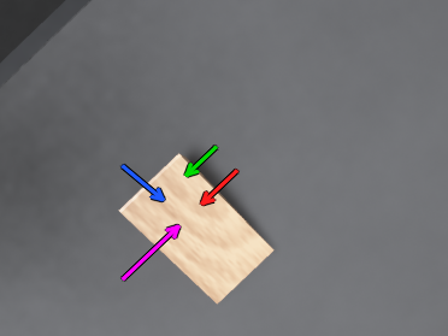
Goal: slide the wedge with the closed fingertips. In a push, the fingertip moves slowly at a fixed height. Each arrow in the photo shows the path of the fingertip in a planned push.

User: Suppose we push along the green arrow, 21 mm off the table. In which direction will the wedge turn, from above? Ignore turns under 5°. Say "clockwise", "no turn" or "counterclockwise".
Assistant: counterclockwise
